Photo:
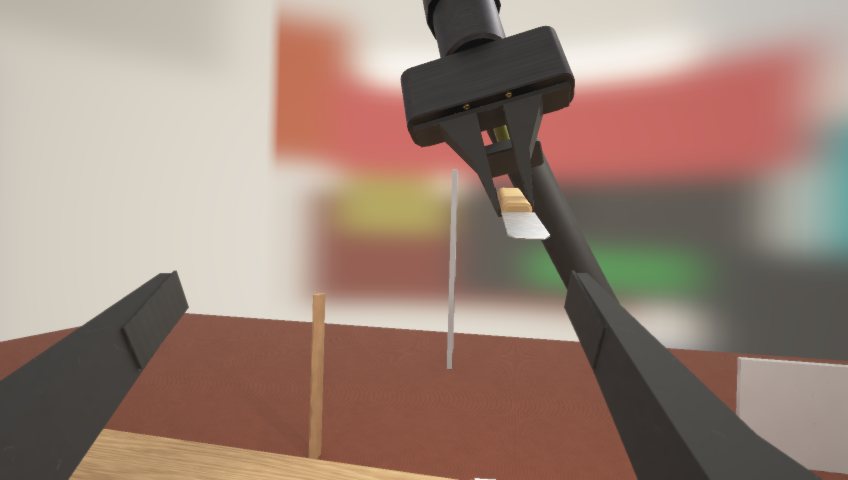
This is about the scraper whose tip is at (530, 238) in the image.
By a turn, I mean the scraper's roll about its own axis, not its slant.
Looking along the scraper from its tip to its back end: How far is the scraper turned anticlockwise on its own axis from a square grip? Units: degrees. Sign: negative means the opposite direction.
-15
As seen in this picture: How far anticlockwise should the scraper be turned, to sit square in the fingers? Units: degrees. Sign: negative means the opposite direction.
+15
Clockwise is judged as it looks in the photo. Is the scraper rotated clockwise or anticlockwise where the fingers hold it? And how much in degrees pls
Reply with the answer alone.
15 degrees clockwise
